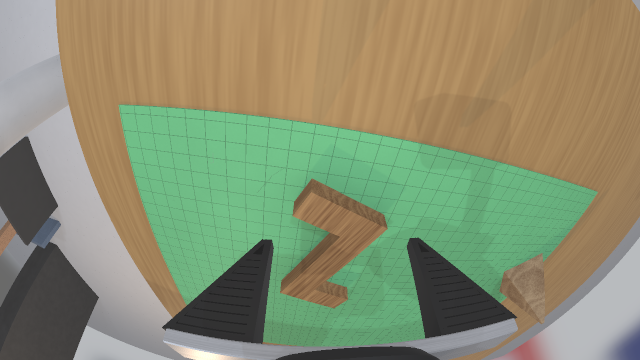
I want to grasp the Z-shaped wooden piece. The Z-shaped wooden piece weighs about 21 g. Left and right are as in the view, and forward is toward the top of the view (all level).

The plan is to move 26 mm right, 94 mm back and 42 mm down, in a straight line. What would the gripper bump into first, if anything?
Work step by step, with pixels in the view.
Path of the gripper's tip: (341, 244) to (362, 275)
Height above the table: 29 mm to -13 mm
After 51 mm, a finger hits the Z-shaped wooden piece at (304, 270).
Answer: The Z-shaped wooden piece

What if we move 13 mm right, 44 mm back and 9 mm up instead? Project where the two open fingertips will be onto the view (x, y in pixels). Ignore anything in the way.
(304, 302) and (413, 297)

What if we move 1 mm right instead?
(275, 244) and (410, 242)

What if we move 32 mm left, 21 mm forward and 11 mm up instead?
(191, 228) and (349, 232)

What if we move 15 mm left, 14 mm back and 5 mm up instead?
(247, 266) and (376, 268)

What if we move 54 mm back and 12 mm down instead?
(286, 280) and (384, 279)

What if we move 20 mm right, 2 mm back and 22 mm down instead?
(316, 216) and (431, 214)

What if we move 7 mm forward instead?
(271, 233) and (411, 232)
